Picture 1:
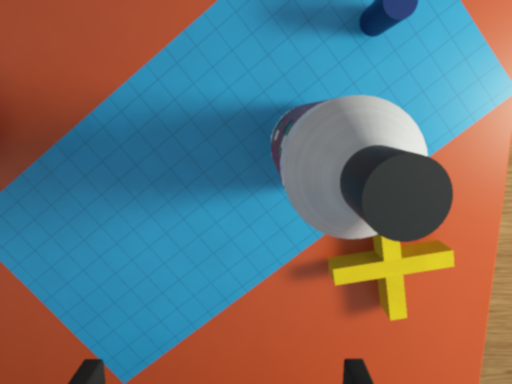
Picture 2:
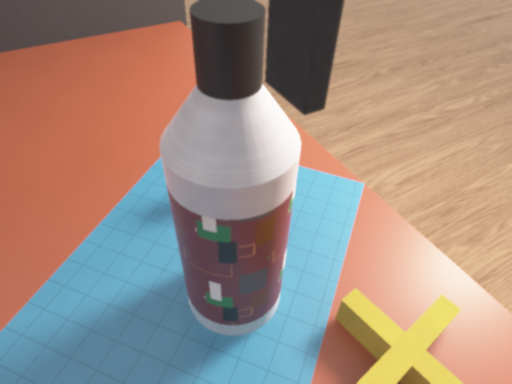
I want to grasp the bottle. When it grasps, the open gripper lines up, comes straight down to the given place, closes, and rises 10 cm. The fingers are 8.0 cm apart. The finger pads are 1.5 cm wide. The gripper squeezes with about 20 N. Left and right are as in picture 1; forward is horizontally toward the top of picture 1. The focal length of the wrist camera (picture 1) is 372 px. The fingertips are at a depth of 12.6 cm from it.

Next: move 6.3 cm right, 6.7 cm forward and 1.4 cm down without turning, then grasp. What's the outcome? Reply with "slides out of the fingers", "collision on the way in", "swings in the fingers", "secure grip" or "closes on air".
secure grip

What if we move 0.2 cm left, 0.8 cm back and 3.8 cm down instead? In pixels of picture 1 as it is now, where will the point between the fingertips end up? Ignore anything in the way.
[226, 336]
